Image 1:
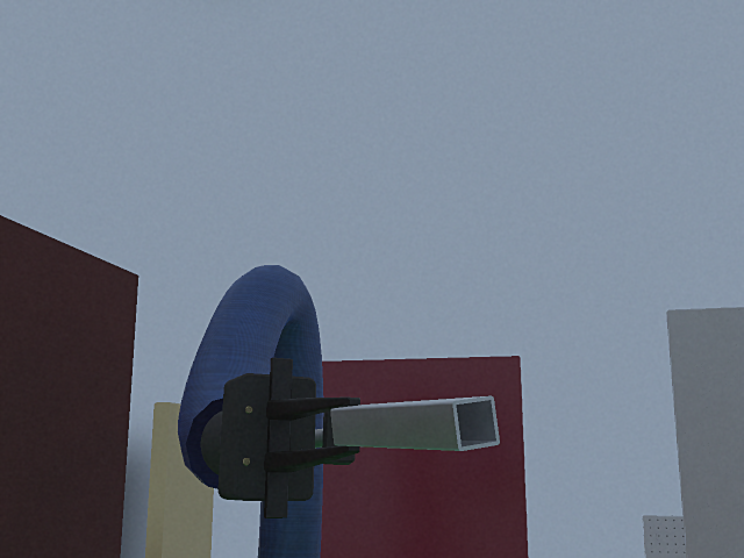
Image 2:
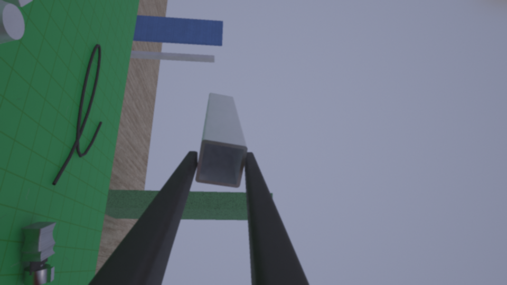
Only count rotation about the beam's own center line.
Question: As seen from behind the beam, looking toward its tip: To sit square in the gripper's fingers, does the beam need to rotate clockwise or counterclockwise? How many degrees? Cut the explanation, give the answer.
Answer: 10 degrees counterclockwise

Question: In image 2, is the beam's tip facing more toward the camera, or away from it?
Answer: Away
